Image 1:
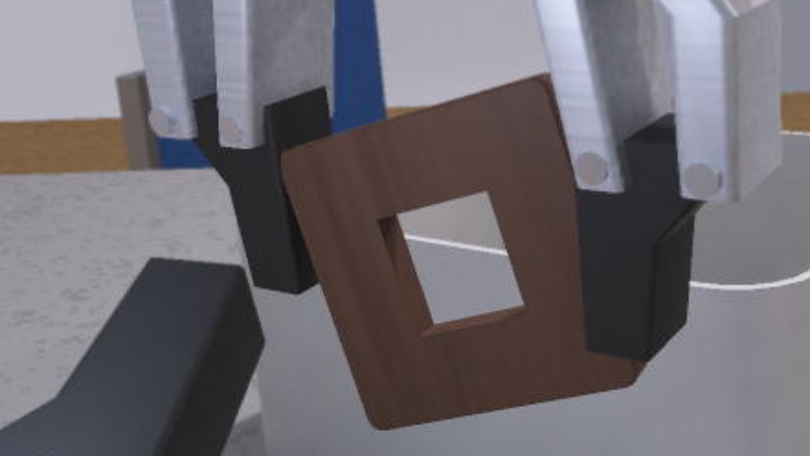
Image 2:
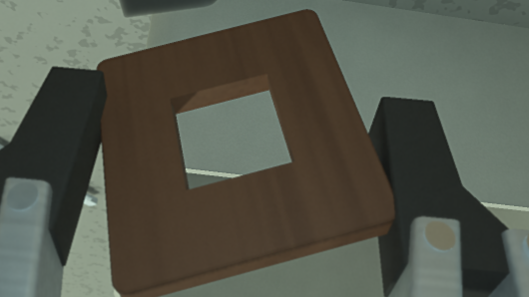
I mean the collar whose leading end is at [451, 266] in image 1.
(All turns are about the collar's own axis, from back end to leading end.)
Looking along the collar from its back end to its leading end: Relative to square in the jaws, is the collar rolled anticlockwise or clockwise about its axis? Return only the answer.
Clockwise
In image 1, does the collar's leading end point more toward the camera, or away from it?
Toward
